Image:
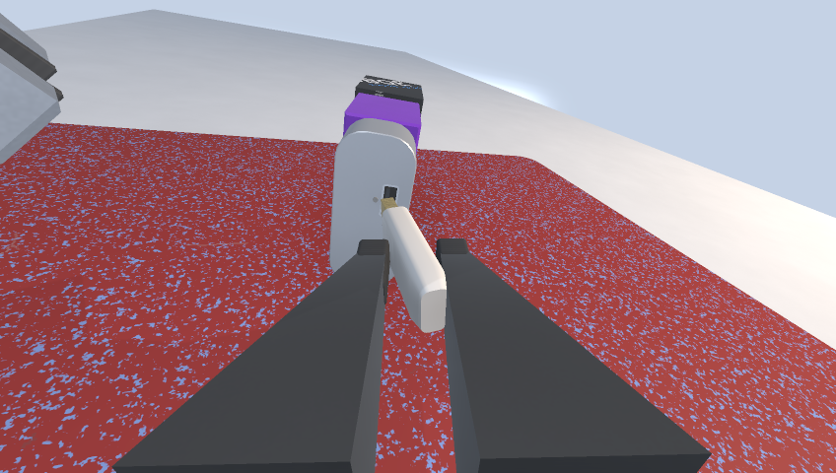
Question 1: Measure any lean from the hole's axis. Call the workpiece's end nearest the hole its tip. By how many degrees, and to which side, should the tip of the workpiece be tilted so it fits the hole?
16° to the right
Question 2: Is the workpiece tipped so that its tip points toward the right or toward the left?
Its tip points toward the left.
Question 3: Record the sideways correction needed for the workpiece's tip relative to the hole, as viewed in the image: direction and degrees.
Right, 16°
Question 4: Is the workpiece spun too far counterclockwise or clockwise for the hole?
Counterclockwise
